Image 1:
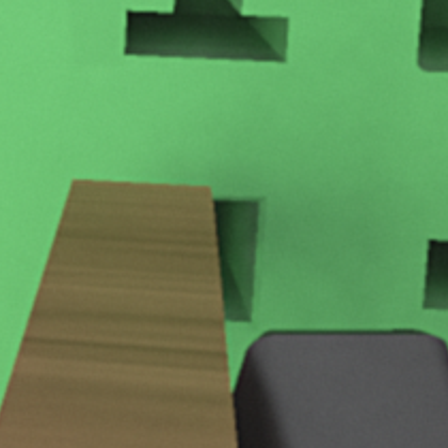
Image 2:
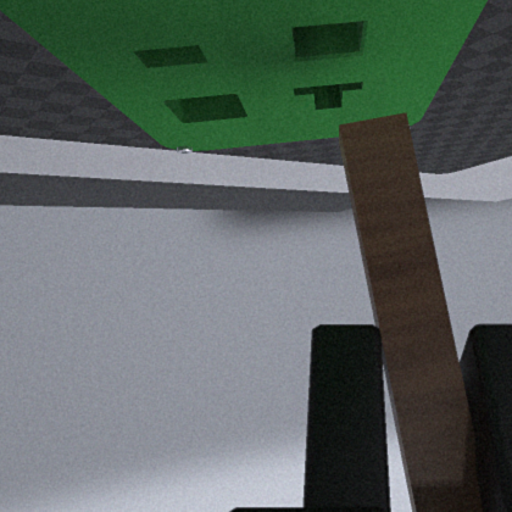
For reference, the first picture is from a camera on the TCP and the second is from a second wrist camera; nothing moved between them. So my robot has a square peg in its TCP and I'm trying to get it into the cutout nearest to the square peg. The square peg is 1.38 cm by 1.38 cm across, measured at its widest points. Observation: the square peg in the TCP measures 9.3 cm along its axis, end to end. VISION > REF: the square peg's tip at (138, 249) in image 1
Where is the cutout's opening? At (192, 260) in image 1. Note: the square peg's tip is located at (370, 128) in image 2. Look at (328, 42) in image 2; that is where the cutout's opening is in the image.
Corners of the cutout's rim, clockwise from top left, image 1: (132, 196), (260, 203), (252, 324), (126, 316)
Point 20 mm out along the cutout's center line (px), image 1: (210, 318)
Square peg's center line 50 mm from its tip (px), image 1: (120, 434)
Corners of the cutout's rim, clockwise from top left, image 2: (291, 29), (364, 22), (360, 54), (296, 60)
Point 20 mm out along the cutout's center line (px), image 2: (339, 136)
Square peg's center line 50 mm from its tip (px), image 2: (418, 362)
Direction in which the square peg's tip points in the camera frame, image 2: [-0.19, -0.98, 0.09]
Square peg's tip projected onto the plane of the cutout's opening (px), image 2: (361, 52)
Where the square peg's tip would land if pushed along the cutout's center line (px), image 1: (130, 206)

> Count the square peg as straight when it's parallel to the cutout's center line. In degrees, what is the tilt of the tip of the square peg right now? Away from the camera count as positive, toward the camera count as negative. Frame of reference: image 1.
+2.5°

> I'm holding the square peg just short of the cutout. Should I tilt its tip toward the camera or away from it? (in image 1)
Toward the camera.

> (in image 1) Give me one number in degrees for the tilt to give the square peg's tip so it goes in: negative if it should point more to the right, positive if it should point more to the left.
+4.0°

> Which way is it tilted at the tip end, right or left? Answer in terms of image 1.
right

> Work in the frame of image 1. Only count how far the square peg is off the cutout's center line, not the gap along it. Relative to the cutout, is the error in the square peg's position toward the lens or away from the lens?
Toward the lens

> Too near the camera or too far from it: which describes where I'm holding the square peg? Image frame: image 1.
Too near the camera.

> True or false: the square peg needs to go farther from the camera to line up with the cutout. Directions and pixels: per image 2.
False

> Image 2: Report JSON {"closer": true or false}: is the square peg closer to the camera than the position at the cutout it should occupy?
{"closer": false}
